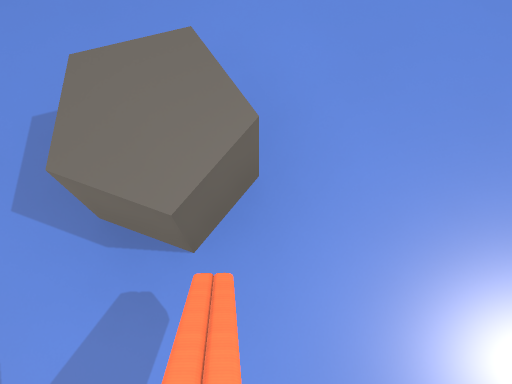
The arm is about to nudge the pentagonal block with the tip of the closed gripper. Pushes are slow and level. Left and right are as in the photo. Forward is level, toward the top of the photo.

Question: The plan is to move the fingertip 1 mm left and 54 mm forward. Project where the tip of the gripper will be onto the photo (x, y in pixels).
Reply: (219, 89)

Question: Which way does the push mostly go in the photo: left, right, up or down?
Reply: up

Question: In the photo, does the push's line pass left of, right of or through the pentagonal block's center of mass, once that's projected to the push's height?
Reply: Right of it

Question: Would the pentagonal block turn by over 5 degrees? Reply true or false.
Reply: true
